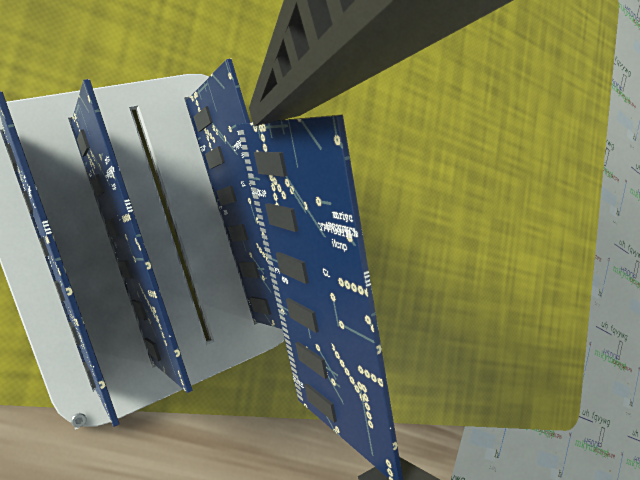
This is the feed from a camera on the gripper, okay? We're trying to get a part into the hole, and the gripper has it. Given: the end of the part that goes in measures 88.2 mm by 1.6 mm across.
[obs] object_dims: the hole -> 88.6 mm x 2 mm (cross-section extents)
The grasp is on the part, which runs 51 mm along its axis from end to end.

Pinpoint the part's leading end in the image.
(272, 272)
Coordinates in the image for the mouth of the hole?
(173, 228)
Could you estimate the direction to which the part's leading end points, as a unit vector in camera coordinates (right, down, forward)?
[-0.51, -0.15, 0.84]
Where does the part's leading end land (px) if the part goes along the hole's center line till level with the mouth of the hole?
(220, 269)
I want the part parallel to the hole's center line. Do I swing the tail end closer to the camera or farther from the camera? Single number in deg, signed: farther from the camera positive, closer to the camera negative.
-2
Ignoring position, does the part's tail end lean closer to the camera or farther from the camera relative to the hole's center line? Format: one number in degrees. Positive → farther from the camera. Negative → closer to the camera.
2
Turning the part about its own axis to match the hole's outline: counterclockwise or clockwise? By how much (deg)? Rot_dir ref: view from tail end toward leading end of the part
0°
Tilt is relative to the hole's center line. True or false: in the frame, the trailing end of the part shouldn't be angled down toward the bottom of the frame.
True
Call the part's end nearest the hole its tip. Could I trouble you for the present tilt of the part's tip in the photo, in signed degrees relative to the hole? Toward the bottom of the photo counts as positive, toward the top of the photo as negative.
-11°
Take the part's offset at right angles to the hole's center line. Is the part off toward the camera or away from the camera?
away from the camera
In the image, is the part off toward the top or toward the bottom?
Bottom
